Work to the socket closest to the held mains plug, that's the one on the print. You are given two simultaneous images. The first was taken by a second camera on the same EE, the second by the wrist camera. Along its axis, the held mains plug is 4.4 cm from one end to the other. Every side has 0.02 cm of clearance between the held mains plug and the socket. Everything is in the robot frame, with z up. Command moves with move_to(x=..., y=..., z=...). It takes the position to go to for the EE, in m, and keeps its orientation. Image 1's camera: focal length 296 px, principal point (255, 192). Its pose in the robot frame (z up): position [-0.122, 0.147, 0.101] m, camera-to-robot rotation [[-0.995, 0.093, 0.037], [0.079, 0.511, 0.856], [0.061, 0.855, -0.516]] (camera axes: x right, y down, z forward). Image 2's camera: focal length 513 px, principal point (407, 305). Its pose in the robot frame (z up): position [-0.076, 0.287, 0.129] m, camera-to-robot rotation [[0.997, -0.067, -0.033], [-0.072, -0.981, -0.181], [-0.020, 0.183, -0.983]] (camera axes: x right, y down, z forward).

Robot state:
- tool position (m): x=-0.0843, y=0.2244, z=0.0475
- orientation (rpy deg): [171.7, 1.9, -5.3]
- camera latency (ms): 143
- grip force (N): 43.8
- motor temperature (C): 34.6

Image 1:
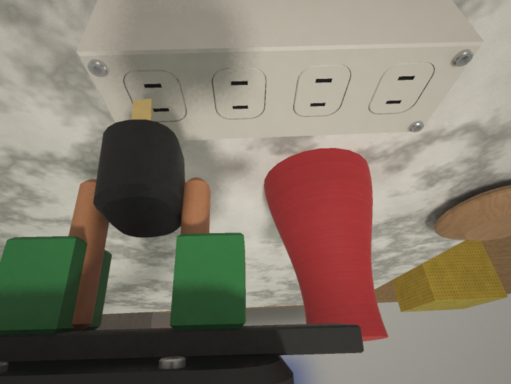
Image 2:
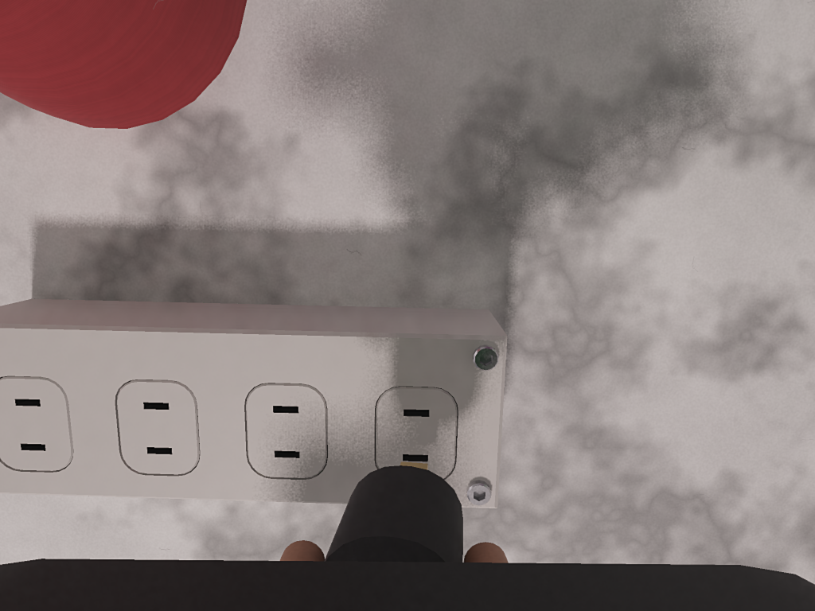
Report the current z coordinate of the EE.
0.0475 m
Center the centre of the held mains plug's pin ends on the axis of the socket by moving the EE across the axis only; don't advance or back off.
move_to(x=-0.0834, y=0.2308, z=0.0475)
